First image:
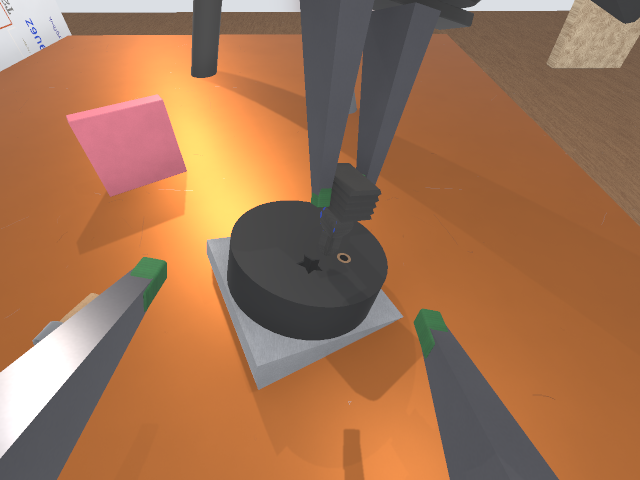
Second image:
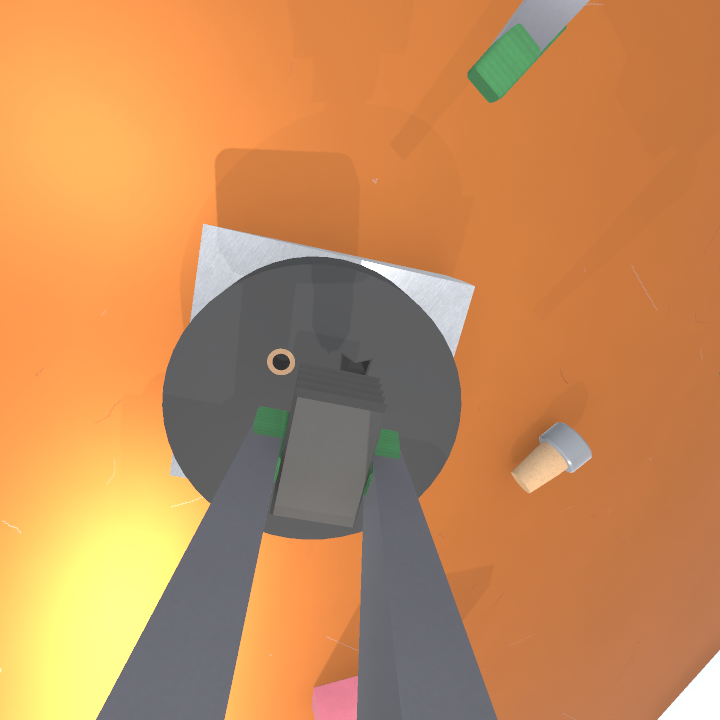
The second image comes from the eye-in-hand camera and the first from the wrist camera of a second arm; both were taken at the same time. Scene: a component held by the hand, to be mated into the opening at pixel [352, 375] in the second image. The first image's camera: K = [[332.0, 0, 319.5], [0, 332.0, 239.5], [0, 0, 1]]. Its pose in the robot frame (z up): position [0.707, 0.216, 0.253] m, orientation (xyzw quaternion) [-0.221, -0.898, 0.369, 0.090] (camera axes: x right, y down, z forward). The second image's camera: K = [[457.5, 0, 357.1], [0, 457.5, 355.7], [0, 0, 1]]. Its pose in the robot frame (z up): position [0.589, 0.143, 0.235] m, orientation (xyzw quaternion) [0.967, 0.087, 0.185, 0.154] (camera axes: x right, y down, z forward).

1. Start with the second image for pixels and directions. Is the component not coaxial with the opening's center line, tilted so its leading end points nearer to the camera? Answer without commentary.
Yes

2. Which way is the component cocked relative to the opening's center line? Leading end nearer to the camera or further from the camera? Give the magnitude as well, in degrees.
Nearer, 2°

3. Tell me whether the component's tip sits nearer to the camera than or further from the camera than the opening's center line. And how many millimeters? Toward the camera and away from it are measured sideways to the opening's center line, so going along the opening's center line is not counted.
Nearer, 2.9 mm

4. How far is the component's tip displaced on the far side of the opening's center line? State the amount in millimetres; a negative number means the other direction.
-2.9

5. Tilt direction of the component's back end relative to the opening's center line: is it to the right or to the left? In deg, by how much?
Left, 1°

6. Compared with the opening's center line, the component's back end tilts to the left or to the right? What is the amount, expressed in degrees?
Left, 1°

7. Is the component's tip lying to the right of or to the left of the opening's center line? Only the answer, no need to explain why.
Left

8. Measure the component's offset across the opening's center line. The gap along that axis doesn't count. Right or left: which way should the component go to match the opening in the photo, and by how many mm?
Right, 8.3 mm

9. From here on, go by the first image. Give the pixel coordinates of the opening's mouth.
(310, 264)

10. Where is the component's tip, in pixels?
(325, 253)

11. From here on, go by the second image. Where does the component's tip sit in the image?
(328, 377)

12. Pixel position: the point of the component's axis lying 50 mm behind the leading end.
(326, 456)

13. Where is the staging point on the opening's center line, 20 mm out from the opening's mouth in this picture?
(356, 397)

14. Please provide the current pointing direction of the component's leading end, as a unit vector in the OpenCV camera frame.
[-0.05, -0.32, 0.95]

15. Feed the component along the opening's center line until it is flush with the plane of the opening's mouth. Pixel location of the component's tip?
(327, 370)

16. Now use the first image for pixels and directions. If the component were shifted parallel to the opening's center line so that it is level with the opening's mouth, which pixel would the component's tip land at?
(323, 262)

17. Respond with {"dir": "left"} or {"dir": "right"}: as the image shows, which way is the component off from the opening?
{"dir": "right"}

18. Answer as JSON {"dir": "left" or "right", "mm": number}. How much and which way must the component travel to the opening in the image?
{"dir": "left", "mm": 6.8}
